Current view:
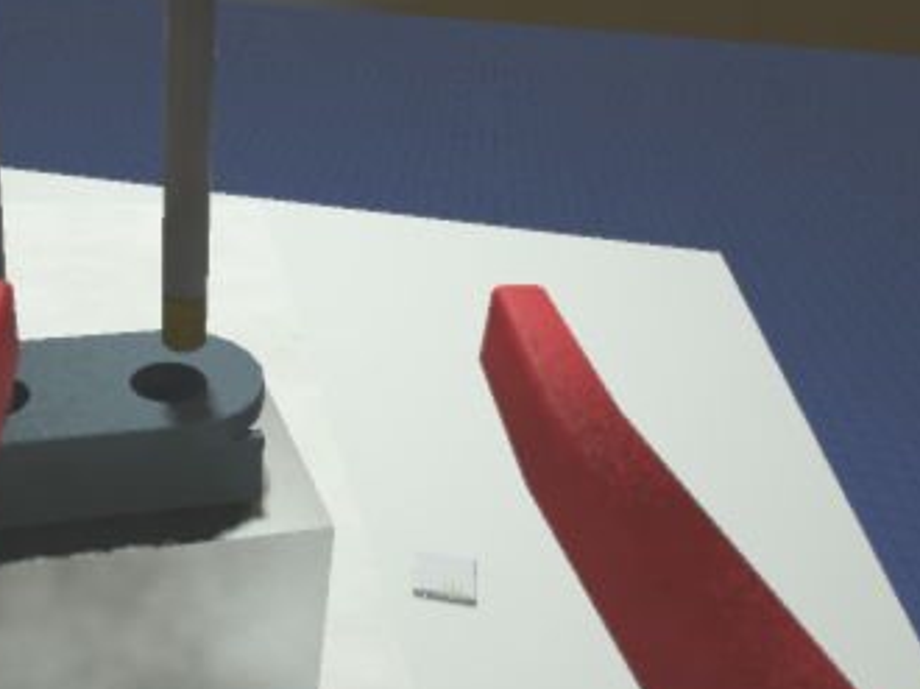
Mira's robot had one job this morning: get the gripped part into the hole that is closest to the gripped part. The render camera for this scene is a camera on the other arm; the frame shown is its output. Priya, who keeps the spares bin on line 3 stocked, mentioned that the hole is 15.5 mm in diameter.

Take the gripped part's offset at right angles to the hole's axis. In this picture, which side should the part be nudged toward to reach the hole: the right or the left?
It should be nudged toward the left.
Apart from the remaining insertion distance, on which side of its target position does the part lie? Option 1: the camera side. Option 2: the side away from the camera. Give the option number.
2
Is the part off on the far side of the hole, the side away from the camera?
Yes
